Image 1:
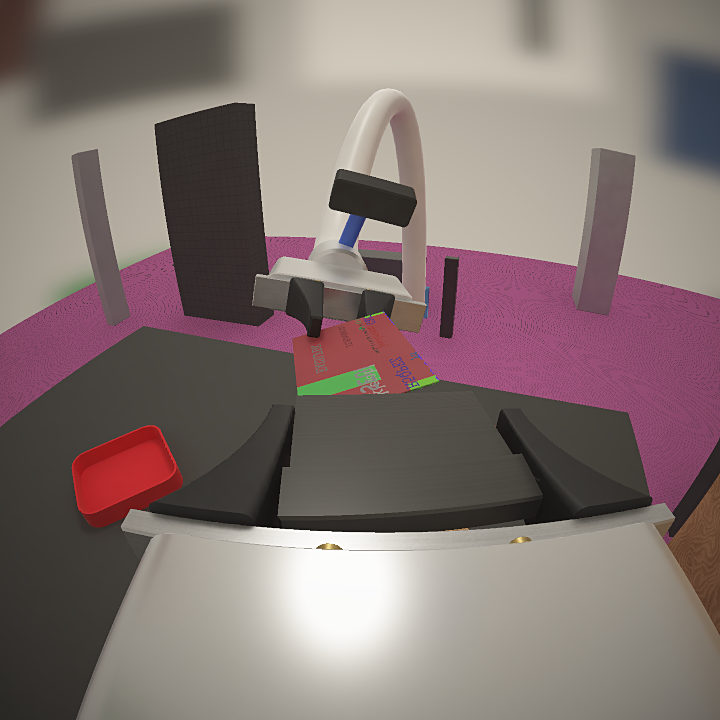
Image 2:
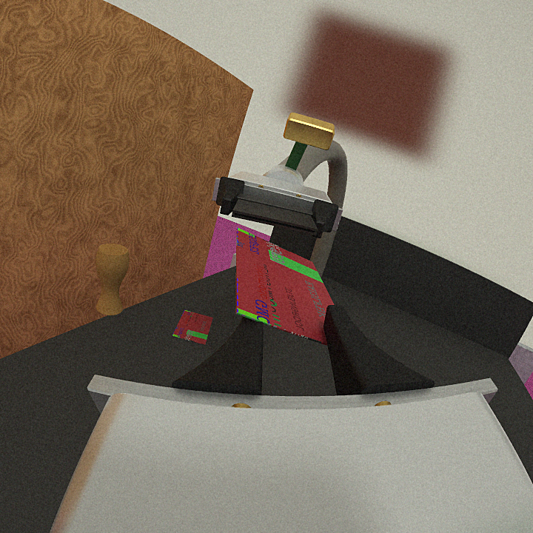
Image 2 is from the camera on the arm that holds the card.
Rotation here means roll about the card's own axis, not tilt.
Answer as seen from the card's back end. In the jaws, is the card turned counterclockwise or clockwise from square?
Clockwise

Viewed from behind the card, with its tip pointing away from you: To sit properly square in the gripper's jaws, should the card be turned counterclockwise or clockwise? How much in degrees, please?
Counterclockwise, 25°

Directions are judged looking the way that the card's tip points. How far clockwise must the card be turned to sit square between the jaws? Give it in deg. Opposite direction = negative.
-25

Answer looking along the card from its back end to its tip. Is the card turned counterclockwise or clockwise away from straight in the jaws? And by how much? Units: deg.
Clockwise, 25°
